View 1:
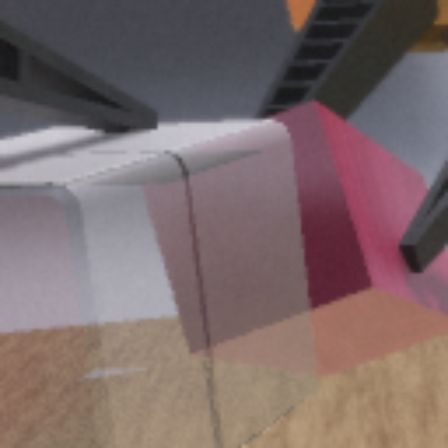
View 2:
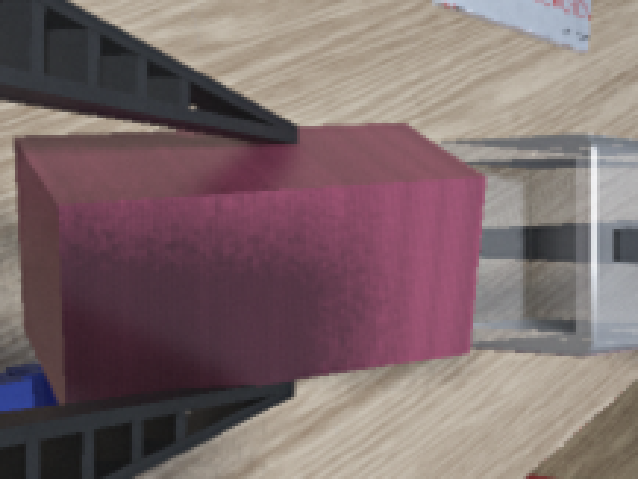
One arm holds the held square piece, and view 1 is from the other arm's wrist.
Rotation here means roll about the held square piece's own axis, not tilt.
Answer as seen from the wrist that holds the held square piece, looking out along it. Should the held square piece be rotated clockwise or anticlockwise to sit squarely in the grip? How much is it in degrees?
Anticlockwise, 21°

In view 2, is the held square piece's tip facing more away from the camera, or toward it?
Away
